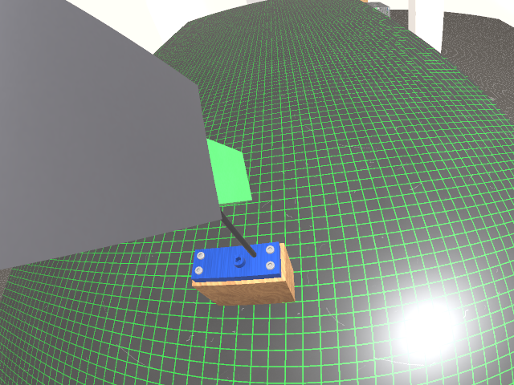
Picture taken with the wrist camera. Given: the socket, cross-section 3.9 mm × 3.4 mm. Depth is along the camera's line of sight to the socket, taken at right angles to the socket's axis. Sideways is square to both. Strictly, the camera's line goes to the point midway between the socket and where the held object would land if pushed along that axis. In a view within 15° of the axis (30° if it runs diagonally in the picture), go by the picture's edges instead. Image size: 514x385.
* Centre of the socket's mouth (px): (237, 259)
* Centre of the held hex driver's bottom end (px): (254, 255)
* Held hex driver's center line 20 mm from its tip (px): (241, 240)
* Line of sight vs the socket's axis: 31°
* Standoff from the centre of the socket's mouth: 1.7 mm
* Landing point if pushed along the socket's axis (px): (255, 256)
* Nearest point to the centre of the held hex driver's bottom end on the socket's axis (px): (237, 258)

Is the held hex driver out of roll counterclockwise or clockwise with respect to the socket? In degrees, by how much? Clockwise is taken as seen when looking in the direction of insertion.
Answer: Hard to tell from this view: probably between 25° clockwise and 24° counterclockwise. I'd look again from closer, or from another side.

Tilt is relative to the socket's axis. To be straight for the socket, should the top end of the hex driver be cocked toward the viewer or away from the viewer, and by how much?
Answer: Toward the viewer, 4°

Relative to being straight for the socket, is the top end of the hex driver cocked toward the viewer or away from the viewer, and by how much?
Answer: Away from the viewer, 4°

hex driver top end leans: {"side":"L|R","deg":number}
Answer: {"side":"L","deg":5}
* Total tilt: 7°
